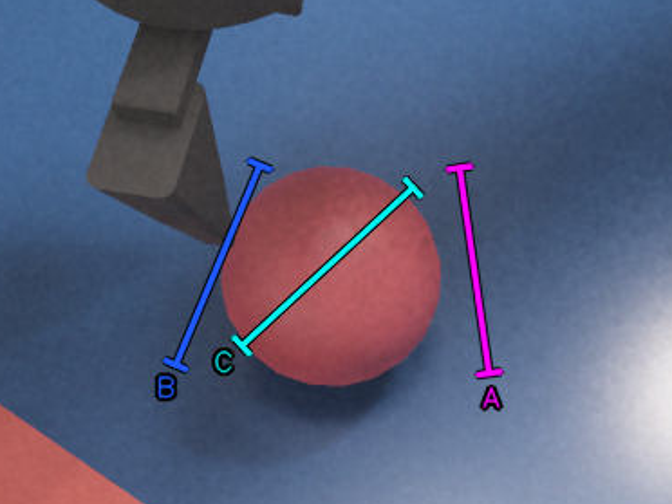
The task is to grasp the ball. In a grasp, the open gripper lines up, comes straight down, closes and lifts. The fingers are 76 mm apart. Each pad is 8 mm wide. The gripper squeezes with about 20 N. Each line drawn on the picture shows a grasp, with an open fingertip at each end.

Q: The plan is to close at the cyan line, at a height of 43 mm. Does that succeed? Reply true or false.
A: true
